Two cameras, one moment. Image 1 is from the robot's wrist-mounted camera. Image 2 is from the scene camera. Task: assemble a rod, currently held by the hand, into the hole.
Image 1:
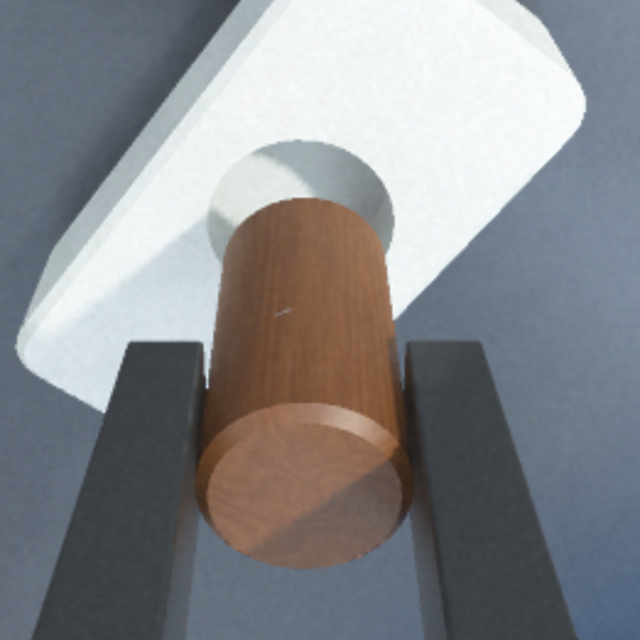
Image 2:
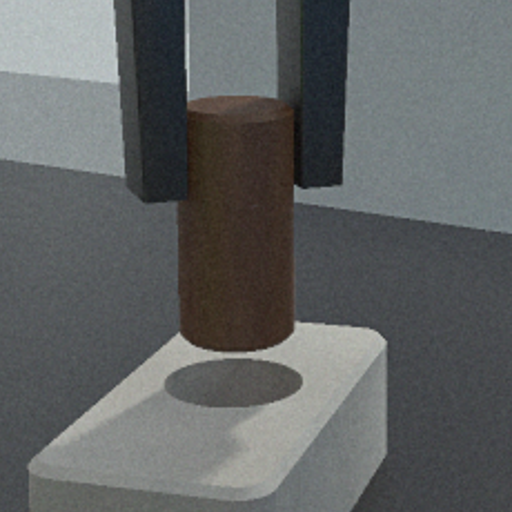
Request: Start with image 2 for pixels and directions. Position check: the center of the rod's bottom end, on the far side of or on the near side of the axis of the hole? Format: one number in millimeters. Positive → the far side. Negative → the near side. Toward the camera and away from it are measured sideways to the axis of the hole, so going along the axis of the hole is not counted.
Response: -0.7
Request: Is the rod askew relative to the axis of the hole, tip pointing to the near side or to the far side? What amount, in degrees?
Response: 0°
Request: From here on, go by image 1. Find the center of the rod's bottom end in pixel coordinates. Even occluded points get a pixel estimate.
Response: (304, 264)
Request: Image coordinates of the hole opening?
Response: (300, 224)
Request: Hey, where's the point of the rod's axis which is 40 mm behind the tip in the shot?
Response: (304, 448)
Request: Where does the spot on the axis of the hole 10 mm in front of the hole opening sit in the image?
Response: (300, 258)
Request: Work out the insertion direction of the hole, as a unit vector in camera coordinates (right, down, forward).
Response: [0.00, -0.48, 0.88]
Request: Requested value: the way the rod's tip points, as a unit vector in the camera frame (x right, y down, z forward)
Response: [0.00, -0.48, 0.88]
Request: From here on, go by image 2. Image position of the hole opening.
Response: (233, 382)
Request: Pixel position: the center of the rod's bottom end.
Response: (237, 335)
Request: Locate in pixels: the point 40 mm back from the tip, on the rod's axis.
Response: (235, 143)
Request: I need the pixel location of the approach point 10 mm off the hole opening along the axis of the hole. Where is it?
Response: (233, 335)
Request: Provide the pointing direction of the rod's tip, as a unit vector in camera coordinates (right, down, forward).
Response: [0.00, 0.99, 0.13]
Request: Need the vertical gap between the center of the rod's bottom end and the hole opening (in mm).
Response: 10.1 mm
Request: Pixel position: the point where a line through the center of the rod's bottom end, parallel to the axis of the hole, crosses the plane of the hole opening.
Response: (237, 383)
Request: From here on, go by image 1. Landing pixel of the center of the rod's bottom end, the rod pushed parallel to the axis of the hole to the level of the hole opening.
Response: (304, 230)
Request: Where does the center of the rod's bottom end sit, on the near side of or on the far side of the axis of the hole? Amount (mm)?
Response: far side, 1.0 mm
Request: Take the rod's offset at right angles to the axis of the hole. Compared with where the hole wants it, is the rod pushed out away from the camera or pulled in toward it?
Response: Pushed out
